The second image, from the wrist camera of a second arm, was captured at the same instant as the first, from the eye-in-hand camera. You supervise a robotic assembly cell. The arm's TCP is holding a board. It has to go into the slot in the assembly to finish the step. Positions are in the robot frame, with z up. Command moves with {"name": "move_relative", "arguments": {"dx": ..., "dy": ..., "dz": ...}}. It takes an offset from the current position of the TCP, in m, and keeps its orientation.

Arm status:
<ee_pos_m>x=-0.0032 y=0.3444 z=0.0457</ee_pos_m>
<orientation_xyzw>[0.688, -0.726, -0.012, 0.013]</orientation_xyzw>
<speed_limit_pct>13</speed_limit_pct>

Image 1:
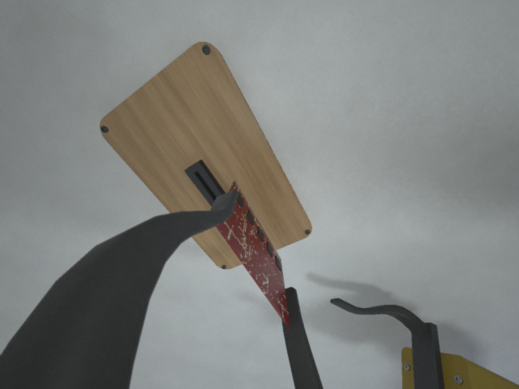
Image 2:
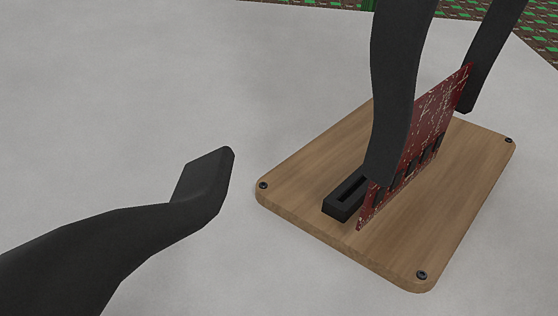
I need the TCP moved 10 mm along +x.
{"name": "move_relative", "arguments": {"dx": 0.0100, "dy": 0.0000, "dz": 0.0000}}
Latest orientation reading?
[0.688, -0.726, -0.012, 0.013]
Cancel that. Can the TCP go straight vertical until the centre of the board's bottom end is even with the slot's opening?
{"name": "move_relative", "arguments": {"dx": 0.0000, "dy": 0.0000, "dz": -0.0036}}
